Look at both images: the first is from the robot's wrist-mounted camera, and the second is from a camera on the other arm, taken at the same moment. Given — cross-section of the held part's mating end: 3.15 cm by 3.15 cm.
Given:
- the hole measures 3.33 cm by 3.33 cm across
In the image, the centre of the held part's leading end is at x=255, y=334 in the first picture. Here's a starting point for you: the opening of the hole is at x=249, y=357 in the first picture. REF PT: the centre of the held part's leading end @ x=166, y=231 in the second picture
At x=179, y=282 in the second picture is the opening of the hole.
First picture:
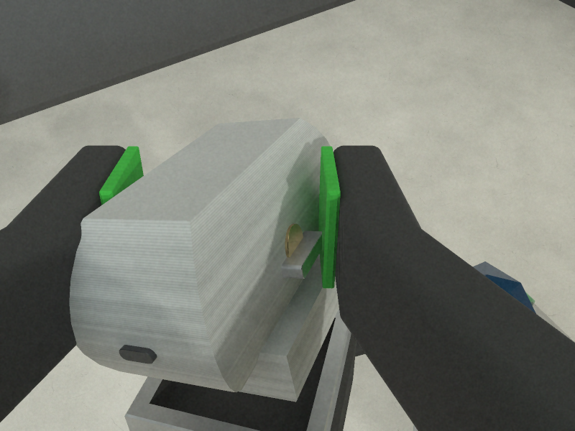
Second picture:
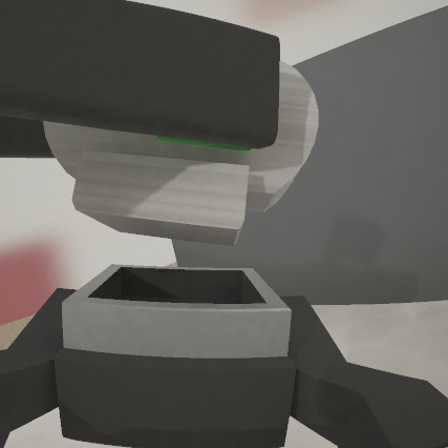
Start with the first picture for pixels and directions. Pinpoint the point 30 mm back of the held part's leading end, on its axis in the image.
x=220, y=206
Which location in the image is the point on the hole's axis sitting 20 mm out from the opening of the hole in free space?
x=244, y=293
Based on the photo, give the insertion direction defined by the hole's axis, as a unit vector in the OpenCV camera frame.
[0.02, 0.81, 0.58]
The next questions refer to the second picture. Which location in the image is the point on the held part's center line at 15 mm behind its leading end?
x=175, y=165
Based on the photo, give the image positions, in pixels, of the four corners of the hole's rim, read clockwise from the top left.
x=86, y=297, x=121, y=266, x=242, y=270, x=267, y=303
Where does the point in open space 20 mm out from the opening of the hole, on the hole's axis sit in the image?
x=181, y=194
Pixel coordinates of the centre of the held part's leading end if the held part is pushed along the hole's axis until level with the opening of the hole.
x=165, y=285
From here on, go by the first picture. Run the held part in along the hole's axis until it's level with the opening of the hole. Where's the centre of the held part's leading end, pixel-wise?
x=258, y=370
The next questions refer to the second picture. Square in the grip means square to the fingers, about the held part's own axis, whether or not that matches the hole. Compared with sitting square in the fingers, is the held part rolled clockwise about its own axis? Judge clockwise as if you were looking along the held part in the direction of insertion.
Yes
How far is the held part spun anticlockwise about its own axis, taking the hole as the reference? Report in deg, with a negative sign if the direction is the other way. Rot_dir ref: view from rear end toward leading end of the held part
-6
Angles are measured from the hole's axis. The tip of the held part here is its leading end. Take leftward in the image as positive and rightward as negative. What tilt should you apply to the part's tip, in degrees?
-6°
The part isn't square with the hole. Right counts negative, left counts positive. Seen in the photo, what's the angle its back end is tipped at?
-6°
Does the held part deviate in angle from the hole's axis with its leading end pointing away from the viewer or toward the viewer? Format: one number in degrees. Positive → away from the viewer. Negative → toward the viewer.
-12
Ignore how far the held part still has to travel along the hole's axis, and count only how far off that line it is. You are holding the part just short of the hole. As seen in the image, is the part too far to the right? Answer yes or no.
No
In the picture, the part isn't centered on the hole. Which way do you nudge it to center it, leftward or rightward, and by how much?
Rightward, 3.2 mm
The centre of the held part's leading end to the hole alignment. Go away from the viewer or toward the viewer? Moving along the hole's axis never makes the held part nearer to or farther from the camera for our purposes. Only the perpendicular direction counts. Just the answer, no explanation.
Away
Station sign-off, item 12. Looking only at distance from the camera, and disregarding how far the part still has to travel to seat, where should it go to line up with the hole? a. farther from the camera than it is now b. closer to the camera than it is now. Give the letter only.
a
